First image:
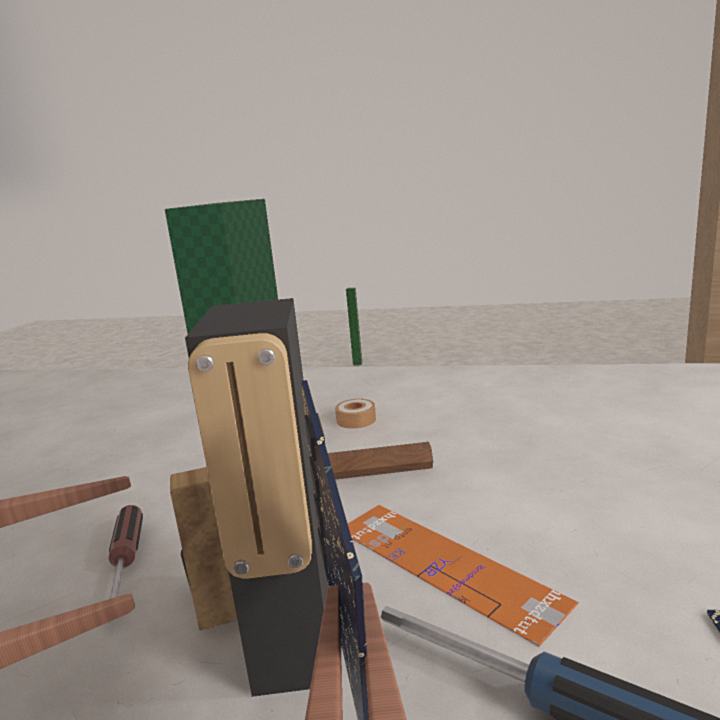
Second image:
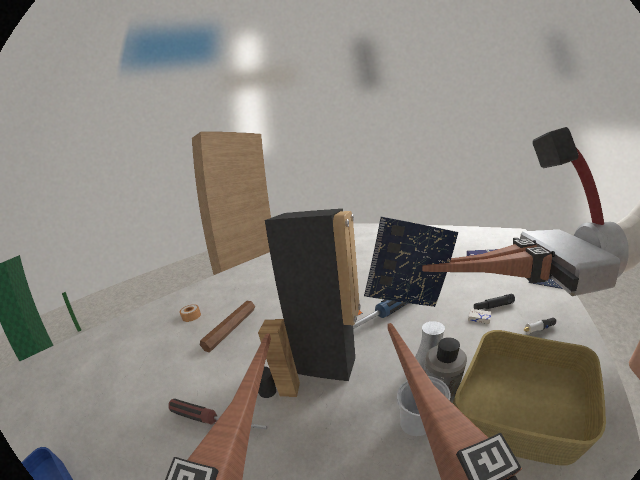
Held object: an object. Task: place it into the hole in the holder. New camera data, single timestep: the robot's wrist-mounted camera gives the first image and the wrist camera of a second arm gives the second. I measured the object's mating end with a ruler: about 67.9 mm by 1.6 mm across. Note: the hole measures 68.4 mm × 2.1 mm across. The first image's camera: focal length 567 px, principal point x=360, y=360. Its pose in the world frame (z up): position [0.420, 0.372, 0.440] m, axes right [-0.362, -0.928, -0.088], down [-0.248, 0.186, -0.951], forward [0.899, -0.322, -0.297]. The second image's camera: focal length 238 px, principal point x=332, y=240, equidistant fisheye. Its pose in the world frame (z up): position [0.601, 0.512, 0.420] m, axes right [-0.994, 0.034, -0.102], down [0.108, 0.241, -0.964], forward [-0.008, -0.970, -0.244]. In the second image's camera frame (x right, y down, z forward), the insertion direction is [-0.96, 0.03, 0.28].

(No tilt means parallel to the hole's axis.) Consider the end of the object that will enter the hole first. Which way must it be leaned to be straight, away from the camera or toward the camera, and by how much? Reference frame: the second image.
Away from the camera, 13°
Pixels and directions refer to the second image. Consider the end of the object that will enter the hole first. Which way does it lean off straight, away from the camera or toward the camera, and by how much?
Toward the camera, 13°
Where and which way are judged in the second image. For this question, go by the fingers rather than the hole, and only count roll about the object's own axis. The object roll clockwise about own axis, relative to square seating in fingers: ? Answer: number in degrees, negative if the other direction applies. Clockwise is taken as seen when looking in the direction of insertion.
1
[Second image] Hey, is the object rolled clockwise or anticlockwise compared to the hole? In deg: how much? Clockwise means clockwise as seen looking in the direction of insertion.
0°
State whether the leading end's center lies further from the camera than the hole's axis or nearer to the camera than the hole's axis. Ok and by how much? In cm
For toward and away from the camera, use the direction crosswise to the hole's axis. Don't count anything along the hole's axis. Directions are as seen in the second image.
Further, 2.05 cm
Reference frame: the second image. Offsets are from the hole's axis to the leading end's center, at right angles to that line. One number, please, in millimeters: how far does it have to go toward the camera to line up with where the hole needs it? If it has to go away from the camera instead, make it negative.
+20.5 mm
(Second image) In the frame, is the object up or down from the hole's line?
It's up from the line in the frame.
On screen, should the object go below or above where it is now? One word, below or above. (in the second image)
below
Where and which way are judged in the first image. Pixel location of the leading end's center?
x=314, y=473
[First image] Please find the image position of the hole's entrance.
x=246, y=464
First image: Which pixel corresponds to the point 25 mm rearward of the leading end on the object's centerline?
x=329, y=536
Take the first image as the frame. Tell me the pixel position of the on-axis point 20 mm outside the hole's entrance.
x=237, y=496
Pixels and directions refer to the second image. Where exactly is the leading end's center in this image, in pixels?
x=372, y=258
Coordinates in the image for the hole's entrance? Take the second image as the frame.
x=352, y=269
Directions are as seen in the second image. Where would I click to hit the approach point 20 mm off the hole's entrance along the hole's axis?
x=380, y=269
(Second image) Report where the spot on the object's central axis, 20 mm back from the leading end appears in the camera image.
x=396, y=262
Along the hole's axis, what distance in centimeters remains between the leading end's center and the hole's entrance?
1.17 cm
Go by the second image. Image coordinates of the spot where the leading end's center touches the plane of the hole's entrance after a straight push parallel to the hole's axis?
x=357, y=258
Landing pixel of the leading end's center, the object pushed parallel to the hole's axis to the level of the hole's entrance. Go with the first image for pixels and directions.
x=314, y=456
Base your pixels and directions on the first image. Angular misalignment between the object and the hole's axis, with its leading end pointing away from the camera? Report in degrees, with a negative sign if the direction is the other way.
-12
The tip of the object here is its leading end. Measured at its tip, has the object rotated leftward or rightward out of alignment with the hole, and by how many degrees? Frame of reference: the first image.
Leftward, 11°
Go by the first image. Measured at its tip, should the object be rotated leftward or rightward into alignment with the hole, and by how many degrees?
Rightward, 11°
